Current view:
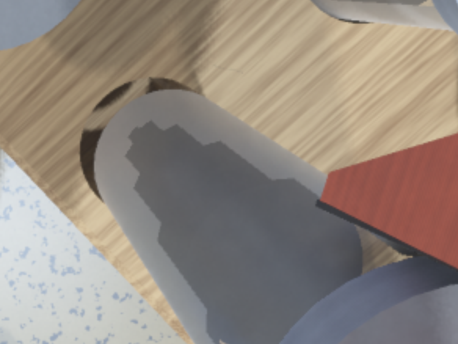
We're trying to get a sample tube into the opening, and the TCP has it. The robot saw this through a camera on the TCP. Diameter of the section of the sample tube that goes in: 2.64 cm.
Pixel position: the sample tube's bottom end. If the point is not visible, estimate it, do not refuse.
(166,161)
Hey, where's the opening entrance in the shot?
(149,148)
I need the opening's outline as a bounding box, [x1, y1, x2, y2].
[79, 77, 220, 217]
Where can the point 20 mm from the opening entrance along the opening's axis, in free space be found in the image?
(172,165)
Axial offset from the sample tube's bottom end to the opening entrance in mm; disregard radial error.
Can't tell exactly from nearly end-on: about 2 to 26 mm. A look from the side would settle it.
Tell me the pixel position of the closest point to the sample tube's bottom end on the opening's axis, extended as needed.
(168,162)
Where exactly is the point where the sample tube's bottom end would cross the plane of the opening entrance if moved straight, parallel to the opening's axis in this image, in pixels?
(147,148)
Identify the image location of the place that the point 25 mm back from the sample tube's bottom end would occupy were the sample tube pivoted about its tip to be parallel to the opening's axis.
(200,186)
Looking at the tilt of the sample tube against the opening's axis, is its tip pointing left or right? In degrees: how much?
0.7° right
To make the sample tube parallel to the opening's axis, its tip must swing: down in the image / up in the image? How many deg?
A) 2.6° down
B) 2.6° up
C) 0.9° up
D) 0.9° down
A
